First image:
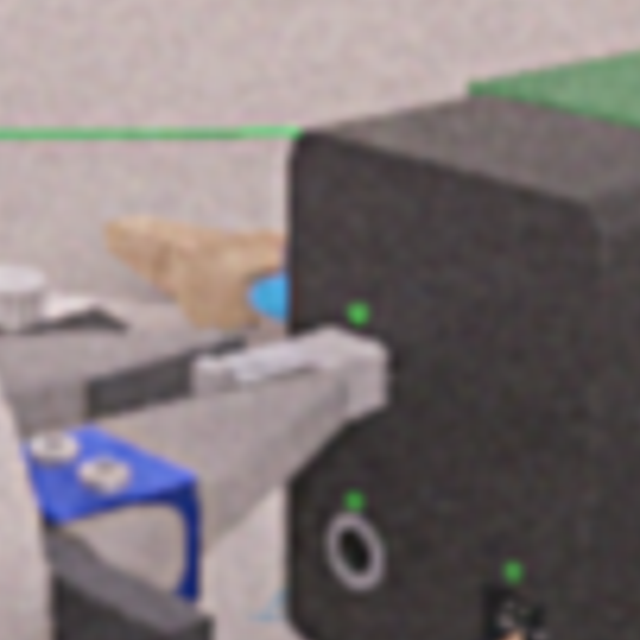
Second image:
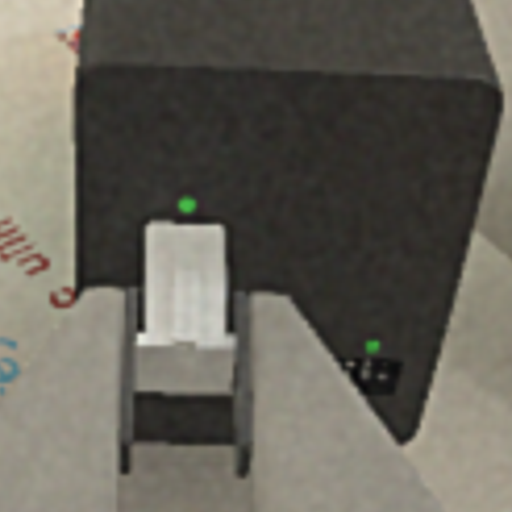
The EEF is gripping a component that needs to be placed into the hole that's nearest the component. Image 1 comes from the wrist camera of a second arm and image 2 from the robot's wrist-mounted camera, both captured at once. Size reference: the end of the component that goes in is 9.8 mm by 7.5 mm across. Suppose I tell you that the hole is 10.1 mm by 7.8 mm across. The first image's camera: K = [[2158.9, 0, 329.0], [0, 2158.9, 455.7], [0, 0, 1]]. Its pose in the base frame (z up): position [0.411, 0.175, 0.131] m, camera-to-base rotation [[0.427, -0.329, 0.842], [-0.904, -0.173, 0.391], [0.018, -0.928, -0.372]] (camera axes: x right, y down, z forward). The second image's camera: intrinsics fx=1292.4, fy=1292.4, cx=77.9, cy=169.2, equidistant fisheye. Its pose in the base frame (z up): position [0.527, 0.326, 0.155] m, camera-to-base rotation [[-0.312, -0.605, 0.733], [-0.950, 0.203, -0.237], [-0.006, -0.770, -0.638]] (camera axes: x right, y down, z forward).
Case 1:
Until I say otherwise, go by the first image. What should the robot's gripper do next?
It's lined up and straight, so push it straight in.
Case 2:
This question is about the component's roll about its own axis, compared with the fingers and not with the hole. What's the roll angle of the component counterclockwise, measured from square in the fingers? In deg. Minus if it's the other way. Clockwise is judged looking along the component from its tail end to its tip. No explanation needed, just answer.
0
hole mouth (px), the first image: (359, 366)
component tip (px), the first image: (358, 366)
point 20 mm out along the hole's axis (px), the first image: (234, 403)
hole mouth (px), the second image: (184, 243)
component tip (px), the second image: (184, 244)
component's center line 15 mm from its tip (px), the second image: (184, 330)
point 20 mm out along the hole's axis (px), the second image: (184, 361)
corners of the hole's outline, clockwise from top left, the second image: (145, 219), (226, 222), (222, 267), (144, 264)
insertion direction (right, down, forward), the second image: [0.06, -0.64, 0.77]
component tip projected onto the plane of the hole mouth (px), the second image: (184, 243)
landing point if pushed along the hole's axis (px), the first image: (359, 366)
